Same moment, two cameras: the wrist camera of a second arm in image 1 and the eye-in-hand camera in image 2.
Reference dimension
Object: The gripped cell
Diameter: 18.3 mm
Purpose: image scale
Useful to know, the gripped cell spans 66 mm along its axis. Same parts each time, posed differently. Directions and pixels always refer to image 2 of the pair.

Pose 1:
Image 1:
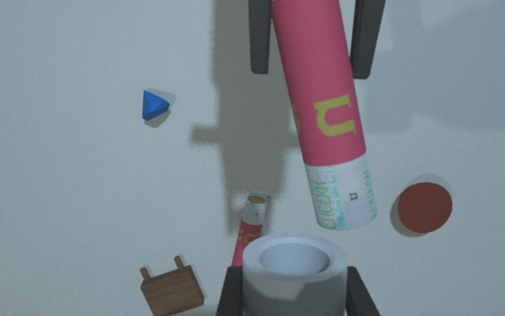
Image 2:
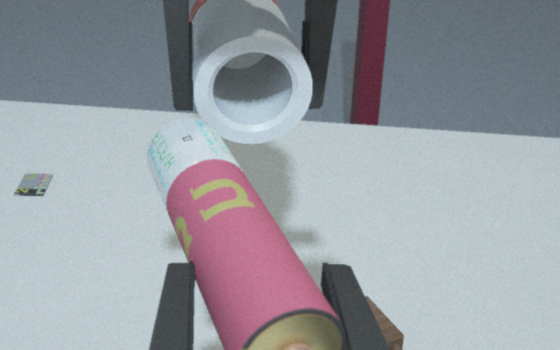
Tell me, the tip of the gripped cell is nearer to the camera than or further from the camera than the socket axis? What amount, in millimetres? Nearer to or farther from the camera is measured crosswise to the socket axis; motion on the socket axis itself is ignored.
10 mm further
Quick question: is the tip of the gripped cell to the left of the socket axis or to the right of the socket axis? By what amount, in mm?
18 mm left
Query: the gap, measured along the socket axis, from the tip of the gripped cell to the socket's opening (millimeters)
6

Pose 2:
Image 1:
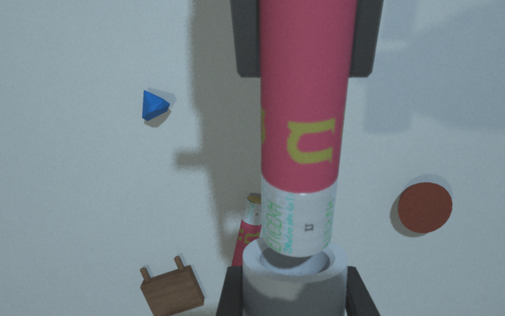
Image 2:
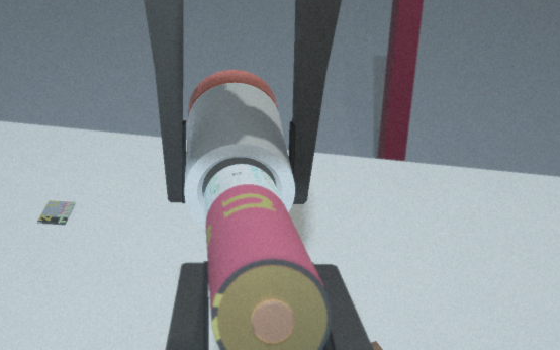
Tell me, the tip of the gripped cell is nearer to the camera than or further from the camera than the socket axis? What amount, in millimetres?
3 mm nearer
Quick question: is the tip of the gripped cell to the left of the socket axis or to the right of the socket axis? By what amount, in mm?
0 mm
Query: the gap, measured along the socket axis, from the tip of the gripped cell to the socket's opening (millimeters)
8

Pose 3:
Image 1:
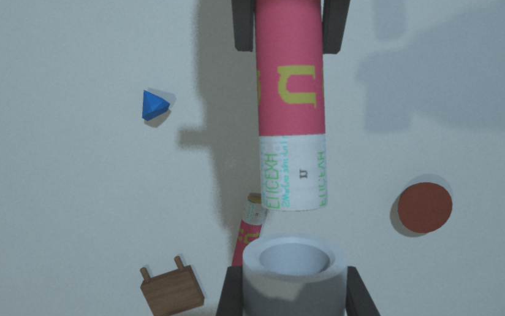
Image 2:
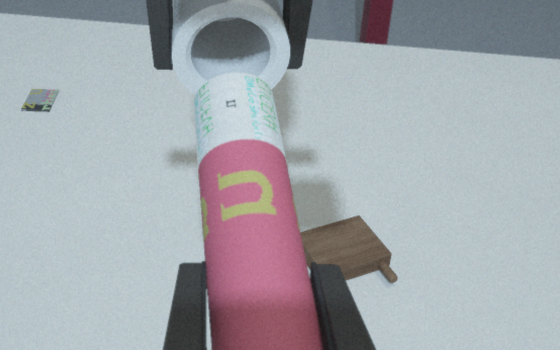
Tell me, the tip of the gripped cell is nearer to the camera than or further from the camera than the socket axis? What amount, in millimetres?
5 mm further
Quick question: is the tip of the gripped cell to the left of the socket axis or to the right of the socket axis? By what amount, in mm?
1 mm left
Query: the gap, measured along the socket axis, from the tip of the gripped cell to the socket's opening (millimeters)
12
